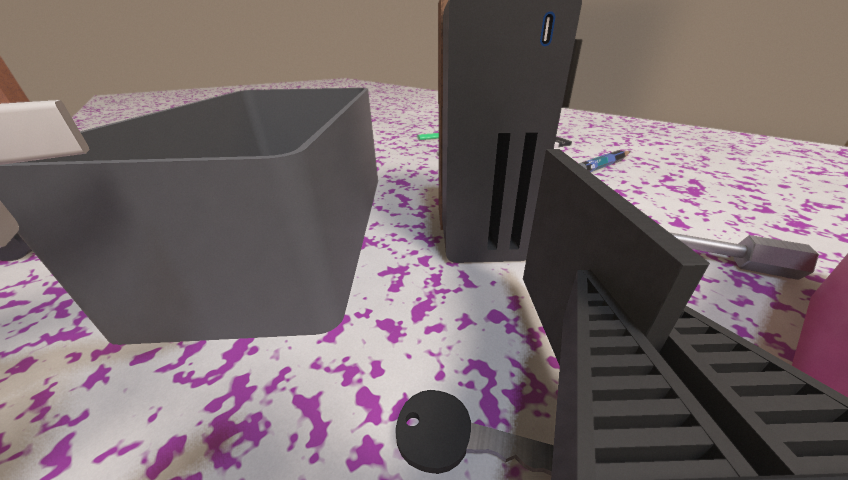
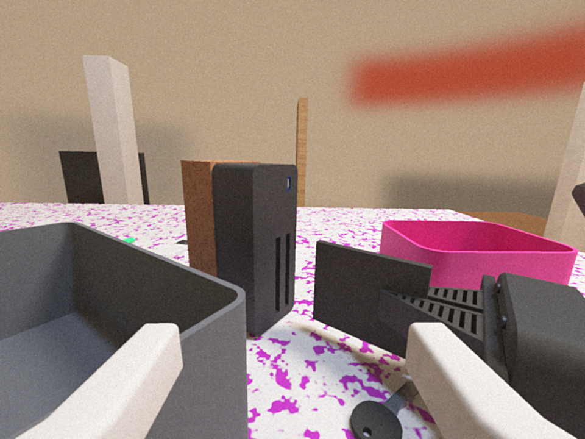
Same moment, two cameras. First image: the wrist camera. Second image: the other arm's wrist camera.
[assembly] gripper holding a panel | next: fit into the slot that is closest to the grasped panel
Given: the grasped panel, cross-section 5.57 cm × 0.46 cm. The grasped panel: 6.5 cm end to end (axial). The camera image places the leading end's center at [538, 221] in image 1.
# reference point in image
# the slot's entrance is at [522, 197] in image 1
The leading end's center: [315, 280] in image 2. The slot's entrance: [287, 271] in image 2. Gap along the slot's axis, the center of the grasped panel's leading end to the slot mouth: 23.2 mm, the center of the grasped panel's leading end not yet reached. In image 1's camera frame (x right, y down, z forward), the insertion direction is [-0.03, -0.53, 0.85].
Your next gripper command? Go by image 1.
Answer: It's lined up and straight, so push it straight in.
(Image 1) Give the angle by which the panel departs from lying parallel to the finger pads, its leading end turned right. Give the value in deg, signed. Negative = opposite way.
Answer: 0
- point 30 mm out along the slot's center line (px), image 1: [544, 230]
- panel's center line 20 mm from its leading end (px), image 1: [557, 250]
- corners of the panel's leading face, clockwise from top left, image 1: [545, 149], [559, 148], [533, 278], [522, 278]
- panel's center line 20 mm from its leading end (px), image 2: [343, 289]
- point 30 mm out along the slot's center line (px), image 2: [324, 283]
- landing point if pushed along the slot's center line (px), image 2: [287, 271]
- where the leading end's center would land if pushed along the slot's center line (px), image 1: [522, 196]
